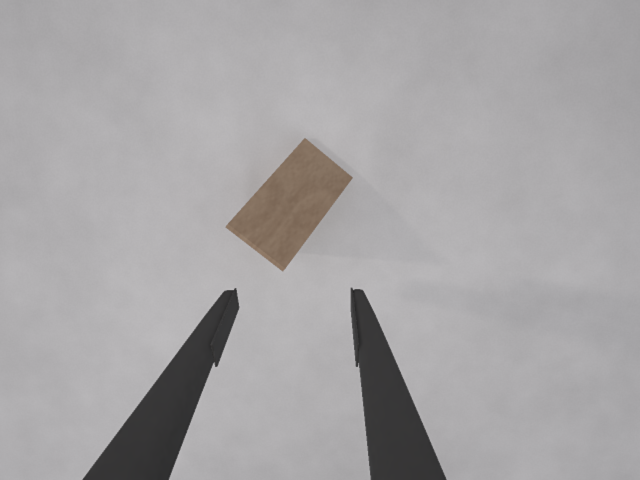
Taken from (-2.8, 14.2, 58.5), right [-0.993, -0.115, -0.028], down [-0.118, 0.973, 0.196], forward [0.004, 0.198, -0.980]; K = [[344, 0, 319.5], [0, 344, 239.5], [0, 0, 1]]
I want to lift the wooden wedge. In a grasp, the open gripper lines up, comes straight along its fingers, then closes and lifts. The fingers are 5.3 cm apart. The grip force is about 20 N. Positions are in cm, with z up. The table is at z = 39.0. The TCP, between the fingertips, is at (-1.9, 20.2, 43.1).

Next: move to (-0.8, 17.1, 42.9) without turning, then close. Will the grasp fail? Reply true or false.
true
